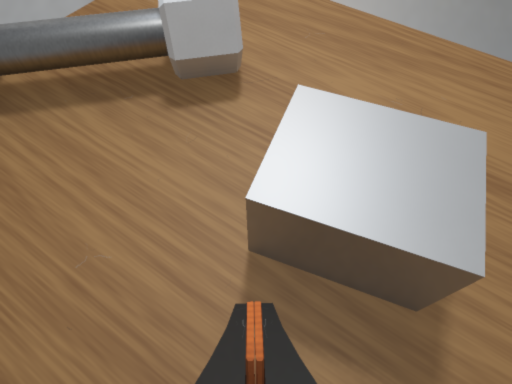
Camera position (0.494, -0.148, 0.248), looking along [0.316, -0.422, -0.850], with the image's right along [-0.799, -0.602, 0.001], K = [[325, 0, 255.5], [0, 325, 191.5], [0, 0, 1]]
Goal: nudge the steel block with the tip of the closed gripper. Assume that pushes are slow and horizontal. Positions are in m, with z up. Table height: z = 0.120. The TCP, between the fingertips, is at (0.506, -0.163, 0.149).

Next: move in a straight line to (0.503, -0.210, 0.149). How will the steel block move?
It slides along with almost no turn.

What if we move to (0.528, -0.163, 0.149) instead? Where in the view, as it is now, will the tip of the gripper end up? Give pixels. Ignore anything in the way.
(198, 272)
